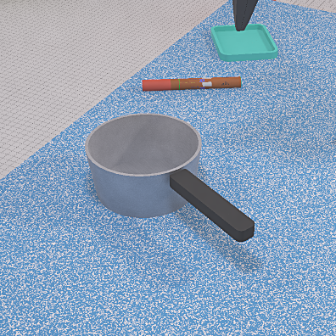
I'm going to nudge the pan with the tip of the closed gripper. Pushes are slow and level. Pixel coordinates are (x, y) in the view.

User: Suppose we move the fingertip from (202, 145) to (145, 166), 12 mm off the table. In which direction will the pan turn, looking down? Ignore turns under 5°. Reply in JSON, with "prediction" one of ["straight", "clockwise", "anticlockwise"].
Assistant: {"prediction": "anticlockwise"}
